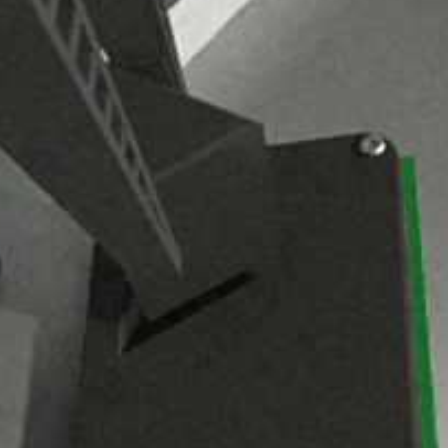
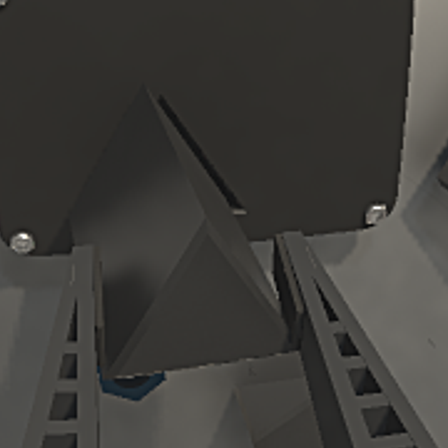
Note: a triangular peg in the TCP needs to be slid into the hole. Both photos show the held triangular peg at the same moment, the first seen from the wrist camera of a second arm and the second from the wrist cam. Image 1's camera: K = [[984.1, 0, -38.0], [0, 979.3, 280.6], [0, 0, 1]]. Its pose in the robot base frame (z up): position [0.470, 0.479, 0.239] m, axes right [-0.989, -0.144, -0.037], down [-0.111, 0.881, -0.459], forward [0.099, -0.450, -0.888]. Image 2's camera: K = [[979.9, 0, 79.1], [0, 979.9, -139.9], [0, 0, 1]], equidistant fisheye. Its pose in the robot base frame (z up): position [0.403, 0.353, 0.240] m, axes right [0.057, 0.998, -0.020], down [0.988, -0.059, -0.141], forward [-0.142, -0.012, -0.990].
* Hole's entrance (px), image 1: (167, 283)
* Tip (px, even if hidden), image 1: (195, 254)
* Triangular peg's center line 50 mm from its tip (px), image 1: (159, 152)
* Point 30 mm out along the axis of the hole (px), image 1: (131, 220)
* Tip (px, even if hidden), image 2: (145, 165)
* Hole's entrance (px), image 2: (163, 180)
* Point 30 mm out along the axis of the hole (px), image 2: (175, 263)
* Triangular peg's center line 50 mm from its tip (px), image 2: (196, 294)
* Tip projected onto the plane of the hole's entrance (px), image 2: (143, 150)
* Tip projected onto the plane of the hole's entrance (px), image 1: (201, 266)
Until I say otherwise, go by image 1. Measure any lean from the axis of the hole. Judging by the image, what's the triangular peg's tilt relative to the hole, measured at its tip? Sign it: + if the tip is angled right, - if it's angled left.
-3°
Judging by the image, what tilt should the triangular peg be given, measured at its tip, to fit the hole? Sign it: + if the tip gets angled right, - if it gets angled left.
3°
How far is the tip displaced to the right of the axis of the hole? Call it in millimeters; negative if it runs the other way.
9.0
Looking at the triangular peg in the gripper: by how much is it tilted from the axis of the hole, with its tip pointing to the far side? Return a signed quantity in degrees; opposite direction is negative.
8
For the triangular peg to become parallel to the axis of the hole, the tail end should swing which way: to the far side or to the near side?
Far side
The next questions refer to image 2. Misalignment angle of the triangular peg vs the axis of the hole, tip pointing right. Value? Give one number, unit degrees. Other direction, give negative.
-7
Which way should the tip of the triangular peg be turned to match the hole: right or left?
Right
